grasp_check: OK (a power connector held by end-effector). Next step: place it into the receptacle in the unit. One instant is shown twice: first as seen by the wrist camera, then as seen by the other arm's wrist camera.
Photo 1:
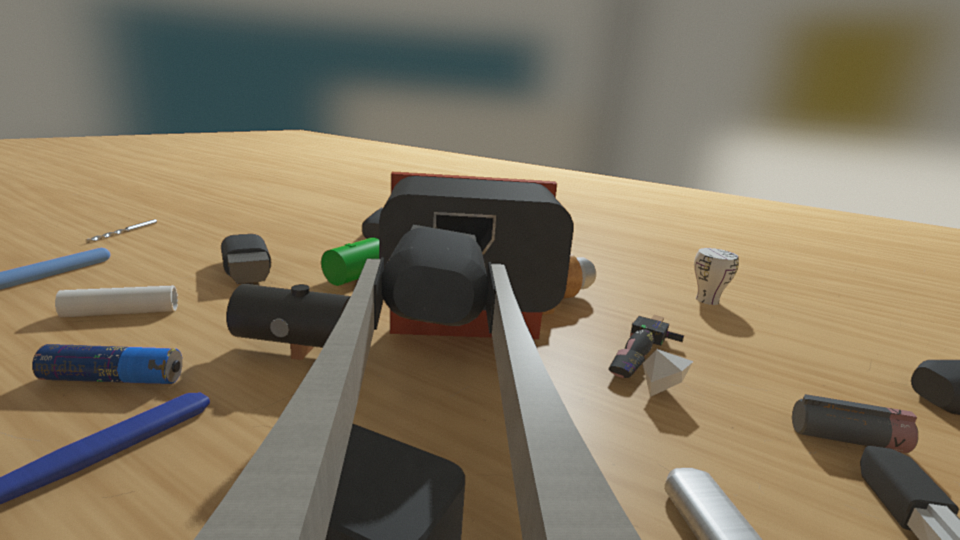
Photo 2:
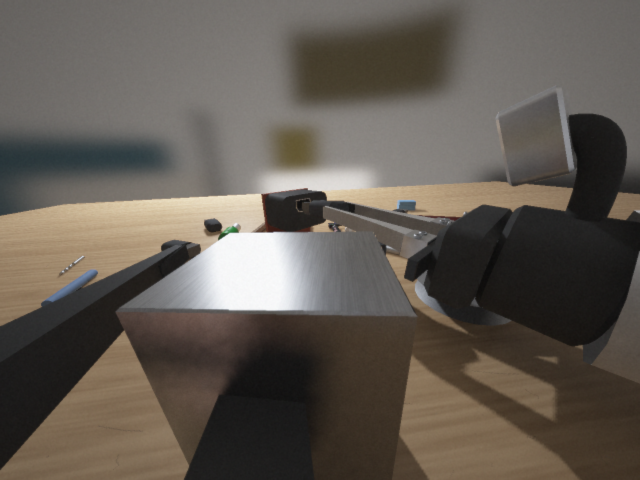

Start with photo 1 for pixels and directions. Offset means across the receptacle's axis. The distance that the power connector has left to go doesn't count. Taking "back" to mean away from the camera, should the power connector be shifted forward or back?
back
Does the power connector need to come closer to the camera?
No.
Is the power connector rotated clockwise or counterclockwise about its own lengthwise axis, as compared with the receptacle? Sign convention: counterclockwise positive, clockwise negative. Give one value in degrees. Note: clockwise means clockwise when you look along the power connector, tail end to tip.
-7
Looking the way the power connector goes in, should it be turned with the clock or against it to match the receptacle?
Against it
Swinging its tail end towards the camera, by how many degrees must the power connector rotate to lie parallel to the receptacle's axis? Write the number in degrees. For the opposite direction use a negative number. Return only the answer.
-5
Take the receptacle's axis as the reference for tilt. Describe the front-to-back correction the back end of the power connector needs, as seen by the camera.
Leaning away from the camera
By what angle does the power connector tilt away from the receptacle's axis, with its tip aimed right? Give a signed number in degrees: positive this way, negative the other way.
+1
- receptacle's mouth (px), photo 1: (464, 233)
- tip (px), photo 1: (441, 248)
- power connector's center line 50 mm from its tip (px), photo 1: (435, 287)
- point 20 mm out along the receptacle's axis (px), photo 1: (465, 248)
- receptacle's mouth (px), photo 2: (303, 205)
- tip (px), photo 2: (309, 208)
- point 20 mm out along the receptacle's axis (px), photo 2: (313, 206)
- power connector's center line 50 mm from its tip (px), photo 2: (337, 209)
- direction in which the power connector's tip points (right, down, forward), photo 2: [-0.66, -0.16, 0.74]
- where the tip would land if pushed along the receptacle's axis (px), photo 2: (298, 205)
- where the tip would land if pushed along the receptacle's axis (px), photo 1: (442, 232)
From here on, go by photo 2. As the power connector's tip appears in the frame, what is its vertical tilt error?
Tip tilted down
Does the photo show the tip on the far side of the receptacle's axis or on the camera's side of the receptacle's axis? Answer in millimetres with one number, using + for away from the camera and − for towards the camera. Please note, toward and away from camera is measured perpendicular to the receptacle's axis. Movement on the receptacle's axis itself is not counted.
-8.3
